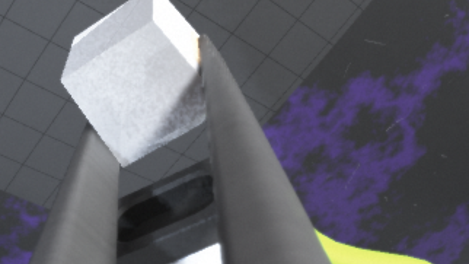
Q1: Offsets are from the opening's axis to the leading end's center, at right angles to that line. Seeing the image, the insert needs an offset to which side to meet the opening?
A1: The left
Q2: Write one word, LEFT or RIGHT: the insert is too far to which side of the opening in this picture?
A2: RIGHT
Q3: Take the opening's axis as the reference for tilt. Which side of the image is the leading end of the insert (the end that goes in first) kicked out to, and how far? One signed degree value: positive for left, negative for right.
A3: -5°
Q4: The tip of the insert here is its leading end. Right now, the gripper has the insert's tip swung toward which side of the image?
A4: Right
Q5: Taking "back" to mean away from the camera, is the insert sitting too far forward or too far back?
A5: too far back
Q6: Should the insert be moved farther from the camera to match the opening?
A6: No
